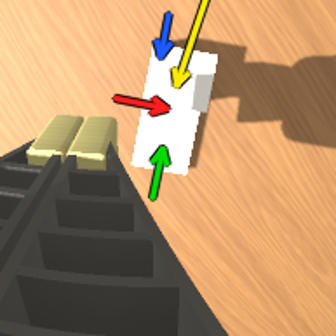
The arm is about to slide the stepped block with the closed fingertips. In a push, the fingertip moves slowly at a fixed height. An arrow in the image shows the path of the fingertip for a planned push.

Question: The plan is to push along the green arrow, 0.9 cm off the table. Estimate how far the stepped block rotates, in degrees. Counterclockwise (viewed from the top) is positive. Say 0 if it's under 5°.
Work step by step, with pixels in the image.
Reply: The push goes from (152, 197) to (162, 148).
In the image, it goes mostly up.
The center of mass is at (174, 94).
The push's line passes through the center of mass.
Pushing up, through the center of mass, slides it with almost no turn.
Answer: 0
